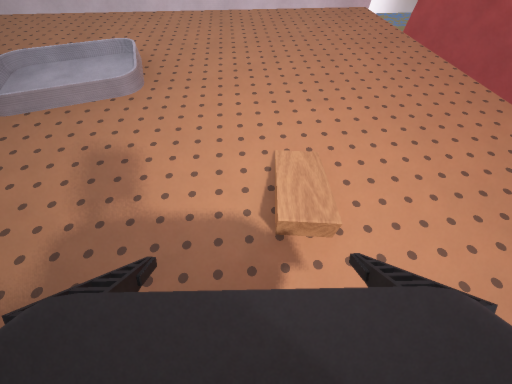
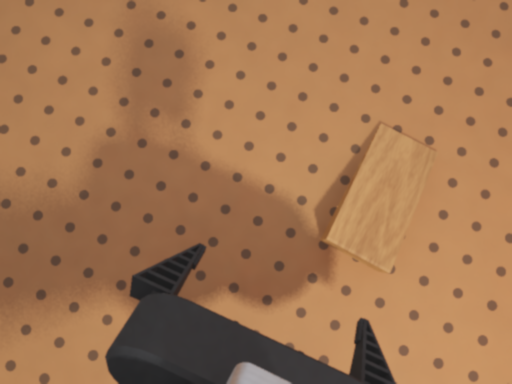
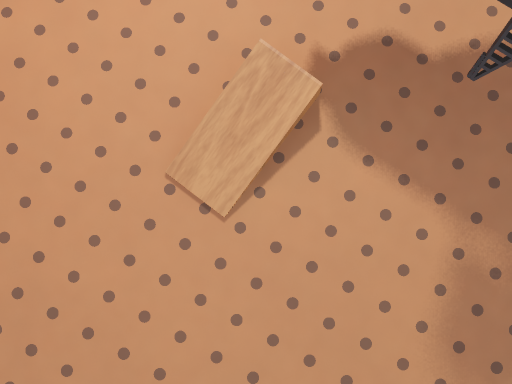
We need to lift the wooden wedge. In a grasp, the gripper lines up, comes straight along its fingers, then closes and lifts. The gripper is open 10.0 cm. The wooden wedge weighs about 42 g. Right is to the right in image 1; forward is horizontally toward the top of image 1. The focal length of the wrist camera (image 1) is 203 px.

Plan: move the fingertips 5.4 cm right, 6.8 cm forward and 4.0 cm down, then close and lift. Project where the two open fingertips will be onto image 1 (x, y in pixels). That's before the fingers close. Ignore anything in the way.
[259, 196] and [373, 195]

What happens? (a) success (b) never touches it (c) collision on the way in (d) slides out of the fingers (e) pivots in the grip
a
